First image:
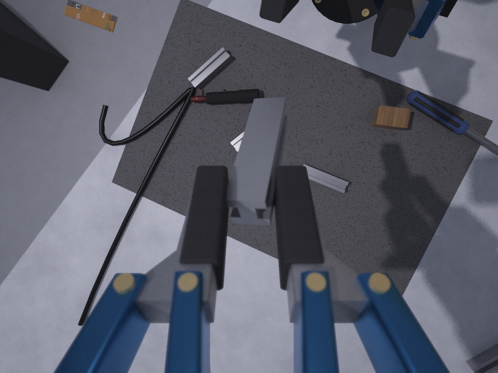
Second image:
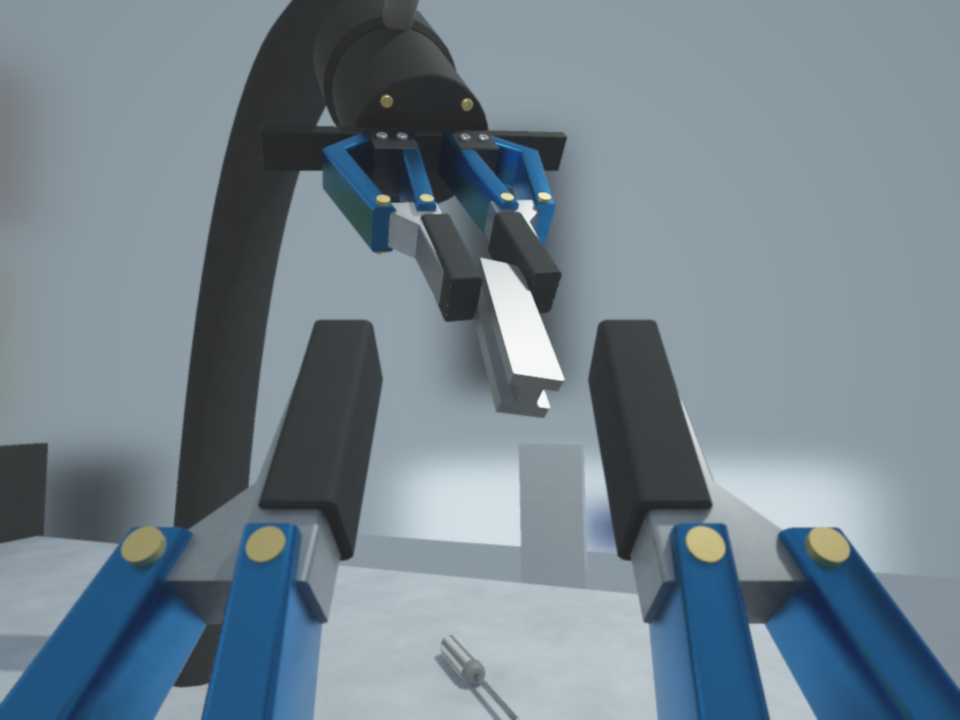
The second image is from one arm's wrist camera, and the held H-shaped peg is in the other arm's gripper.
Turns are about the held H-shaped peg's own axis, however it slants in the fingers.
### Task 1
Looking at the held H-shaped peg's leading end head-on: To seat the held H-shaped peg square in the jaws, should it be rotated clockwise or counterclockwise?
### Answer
Counterclockwise
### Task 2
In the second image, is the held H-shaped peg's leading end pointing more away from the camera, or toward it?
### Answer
Toward
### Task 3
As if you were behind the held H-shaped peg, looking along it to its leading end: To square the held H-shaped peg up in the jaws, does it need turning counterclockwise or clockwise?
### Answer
Clockwise
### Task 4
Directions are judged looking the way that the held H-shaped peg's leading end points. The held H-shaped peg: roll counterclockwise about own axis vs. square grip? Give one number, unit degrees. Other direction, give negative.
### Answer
10
